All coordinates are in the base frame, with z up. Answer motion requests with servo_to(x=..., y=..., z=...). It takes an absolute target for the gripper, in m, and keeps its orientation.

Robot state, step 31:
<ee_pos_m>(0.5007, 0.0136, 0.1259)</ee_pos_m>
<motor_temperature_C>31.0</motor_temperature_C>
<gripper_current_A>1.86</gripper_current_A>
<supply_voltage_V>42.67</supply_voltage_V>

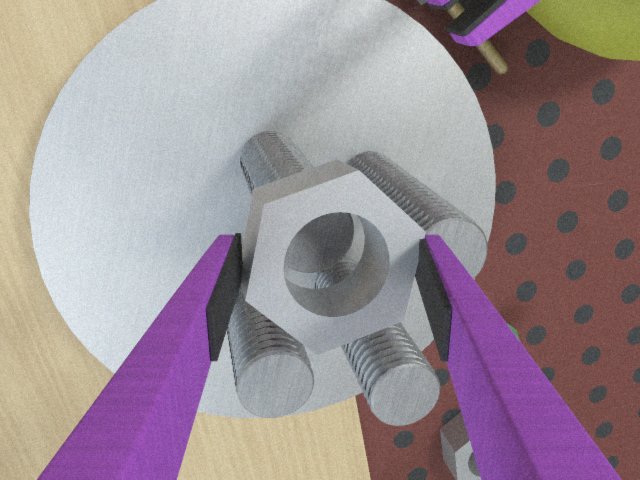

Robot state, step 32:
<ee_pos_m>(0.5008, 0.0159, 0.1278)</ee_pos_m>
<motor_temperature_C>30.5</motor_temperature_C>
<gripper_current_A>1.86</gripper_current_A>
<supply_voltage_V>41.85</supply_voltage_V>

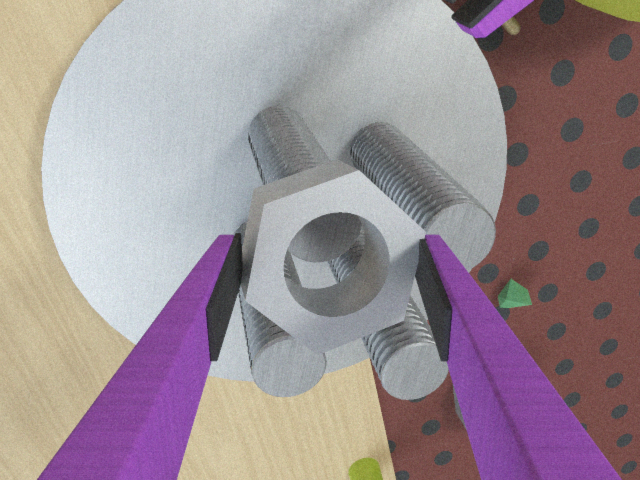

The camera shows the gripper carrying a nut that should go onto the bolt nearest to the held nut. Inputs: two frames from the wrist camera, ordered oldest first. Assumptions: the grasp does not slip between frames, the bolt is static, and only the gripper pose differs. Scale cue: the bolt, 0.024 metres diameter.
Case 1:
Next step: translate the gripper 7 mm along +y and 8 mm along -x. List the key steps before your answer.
Now at (0.5008, 0.0159, 0.1278)
Move by (-0.0080, 0.0070, 0.0000)
x: 0.5008 - 0.0080 = 0.4928
y: 0.0159 + 0.0070 = 0.0229
z: 0.1278 + 0.0000 = 0.1278
=> servo_to(x=0.4928, y=0.0229, z=0.1278)
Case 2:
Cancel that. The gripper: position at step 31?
(0.5007, 0.0136, 0.1259)
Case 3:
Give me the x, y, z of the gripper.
(0.5008, 0.0159, 0.1278)
